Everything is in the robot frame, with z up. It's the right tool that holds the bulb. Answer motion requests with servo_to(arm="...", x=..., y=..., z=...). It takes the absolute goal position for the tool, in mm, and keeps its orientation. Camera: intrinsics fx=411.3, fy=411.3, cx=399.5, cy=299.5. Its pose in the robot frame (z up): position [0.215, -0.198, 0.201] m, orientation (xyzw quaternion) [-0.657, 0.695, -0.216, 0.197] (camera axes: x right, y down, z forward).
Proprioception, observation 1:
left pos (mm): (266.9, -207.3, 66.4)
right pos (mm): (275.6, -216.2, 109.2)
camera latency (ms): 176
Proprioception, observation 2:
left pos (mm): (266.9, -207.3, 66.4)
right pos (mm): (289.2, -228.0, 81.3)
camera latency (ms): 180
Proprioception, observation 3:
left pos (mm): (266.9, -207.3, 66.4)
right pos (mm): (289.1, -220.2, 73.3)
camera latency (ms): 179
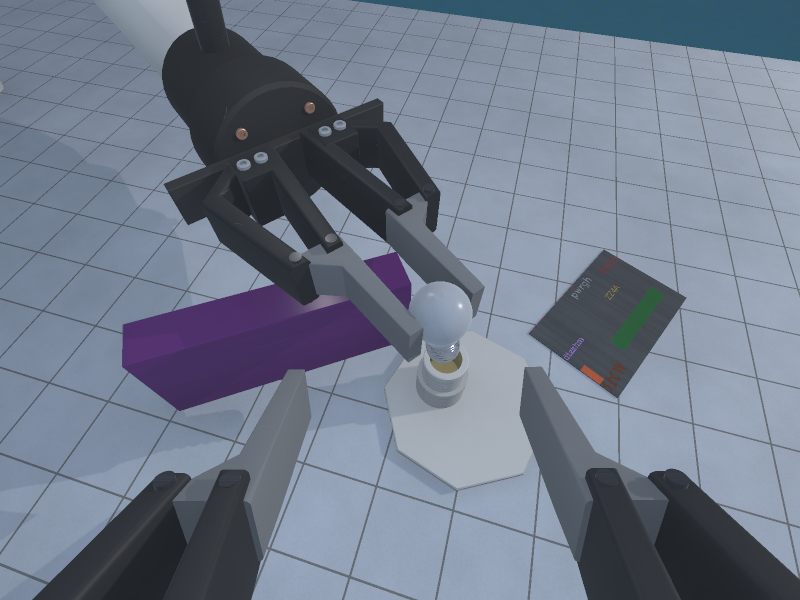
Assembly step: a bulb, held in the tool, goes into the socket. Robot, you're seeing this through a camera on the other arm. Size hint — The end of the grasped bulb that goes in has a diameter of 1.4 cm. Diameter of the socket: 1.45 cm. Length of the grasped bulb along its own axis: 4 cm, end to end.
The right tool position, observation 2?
(289.2, -228.0, 81.3)

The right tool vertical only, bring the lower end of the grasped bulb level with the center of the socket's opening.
servo_to(arm="right", x=289.1, y=-220.2, z=60.1)

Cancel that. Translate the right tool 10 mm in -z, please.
servo_to(arm="right", x=289.1, y=-220.2, z=63.3)

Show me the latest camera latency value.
179 ms
